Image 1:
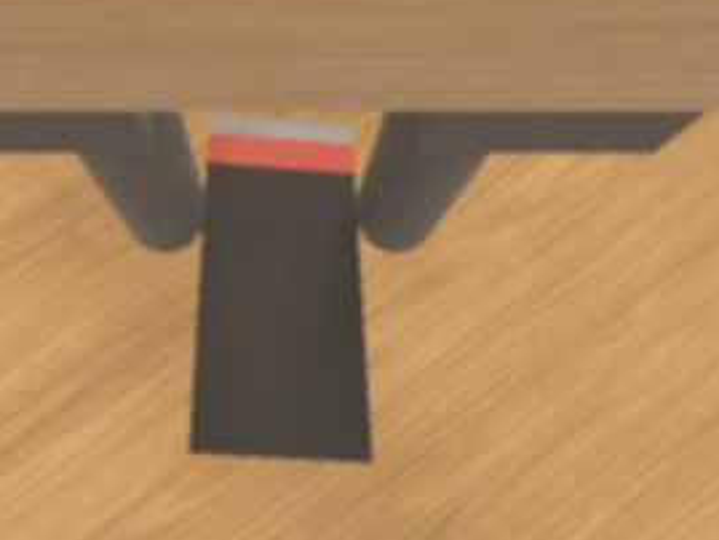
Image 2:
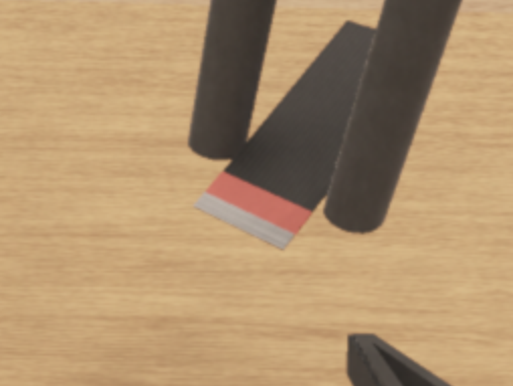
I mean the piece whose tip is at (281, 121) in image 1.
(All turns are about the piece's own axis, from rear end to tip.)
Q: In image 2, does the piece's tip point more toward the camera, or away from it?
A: Toward
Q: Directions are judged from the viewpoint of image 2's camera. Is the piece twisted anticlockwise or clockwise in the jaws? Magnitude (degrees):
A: Anticlockwise, 7 deg
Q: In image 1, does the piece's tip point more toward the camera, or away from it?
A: Away
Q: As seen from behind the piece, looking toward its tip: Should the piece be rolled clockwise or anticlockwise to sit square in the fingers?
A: Anticlockwise
